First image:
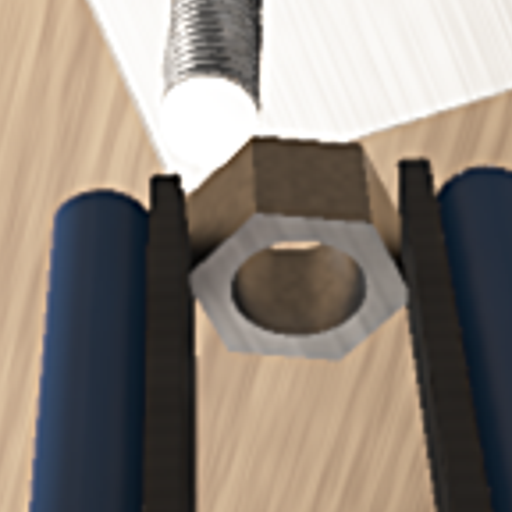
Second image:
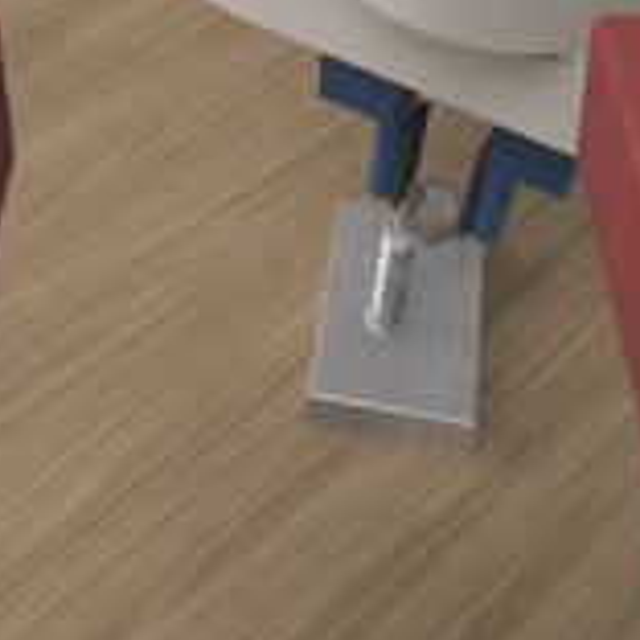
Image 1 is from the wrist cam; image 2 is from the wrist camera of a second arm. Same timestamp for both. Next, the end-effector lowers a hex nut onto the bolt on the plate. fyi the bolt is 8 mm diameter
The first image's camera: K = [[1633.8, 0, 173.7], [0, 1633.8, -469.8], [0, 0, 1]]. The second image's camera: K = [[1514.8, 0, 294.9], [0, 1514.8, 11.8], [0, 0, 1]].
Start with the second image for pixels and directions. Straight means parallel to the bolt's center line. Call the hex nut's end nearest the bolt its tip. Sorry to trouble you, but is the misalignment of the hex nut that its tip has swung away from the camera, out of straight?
Yes
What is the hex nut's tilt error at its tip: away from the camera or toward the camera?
The tip is off by 13° away from the camera.
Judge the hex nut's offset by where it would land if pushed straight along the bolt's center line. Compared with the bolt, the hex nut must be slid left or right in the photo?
Left
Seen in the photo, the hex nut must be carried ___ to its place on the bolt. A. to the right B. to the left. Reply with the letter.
B
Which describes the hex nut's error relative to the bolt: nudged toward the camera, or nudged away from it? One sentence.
It's nudged toward the camera.
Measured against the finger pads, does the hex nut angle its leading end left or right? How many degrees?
Unclear from this view: probably between 14 deg left and 17 deg right. I'd look again from closer, or from another side.
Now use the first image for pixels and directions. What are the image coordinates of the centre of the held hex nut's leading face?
[292, 203]
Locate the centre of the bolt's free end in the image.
[209, 122]
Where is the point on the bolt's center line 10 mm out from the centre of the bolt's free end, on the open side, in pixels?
[203, 208]
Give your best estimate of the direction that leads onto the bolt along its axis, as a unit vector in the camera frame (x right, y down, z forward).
[0.06, -0.23, 0.97]
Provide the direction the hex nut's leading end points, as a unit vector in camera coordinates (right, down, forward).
[0.00, -0.44, 0.90]
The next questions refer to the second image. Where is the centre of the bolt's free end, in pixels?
[401, 234]
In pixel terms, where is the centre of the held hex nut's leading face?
[431, 219]
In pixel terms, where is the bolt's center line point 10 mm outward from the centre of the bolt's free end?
[408, 203]
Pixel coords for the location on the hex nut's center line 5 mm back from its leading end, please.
[433, 207]
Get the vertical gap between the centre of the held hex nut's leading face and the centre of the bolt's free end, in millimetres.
8.8
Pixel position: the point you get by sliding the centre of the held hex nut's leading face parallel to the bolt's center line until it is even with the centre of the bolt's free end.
[424, 246]
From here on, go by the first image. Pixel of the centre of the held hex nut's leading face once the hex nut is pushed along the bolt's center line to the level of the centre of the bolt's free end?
[291, 128]
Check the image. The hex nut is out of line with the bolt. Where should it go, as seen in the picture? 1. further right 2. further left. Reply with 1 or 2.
2
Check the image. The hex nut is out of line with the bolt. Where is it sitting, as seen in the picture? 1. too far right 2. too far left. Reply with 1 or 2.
1
